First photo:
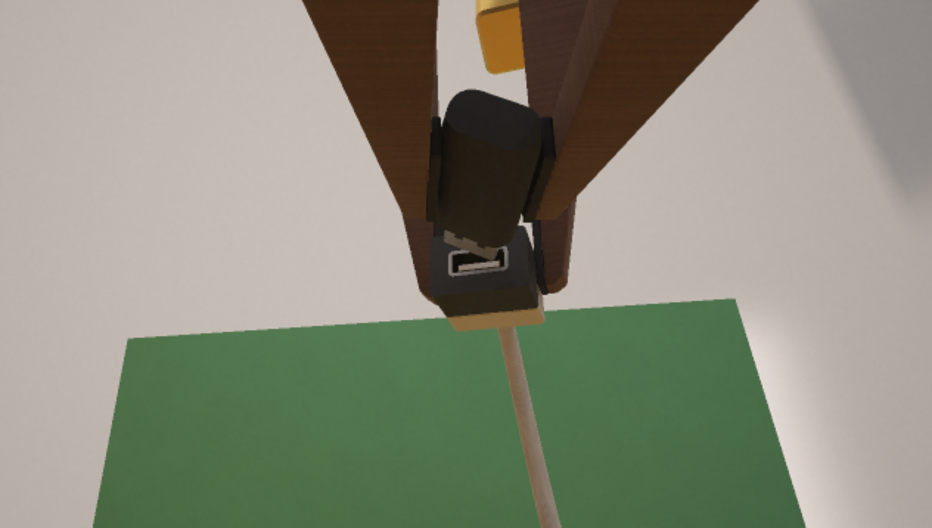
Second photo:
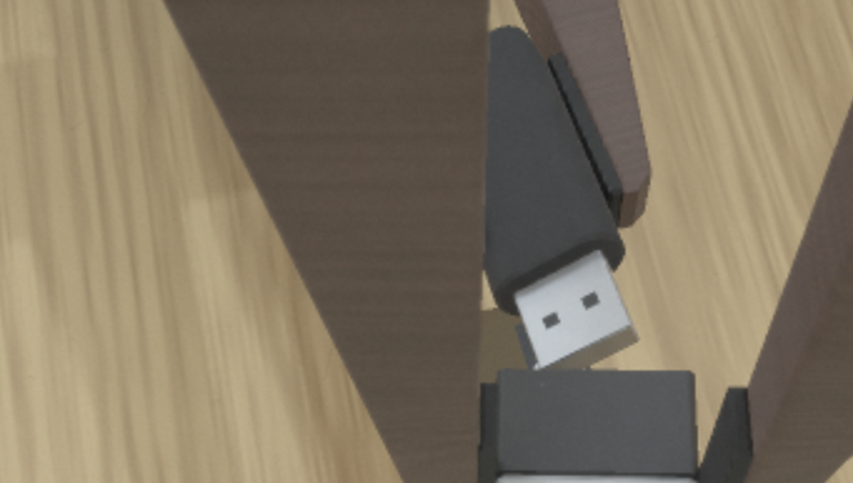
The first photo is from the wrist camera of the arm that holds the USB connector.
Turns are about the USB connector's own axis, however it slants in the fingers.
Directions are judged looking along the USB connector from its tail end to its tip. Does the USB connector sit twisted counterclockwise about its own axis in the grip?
no
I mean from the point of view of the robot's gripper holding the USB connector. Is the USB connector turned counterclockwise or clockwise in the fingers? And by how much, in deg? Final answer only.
clockwise, 23.6 degrees
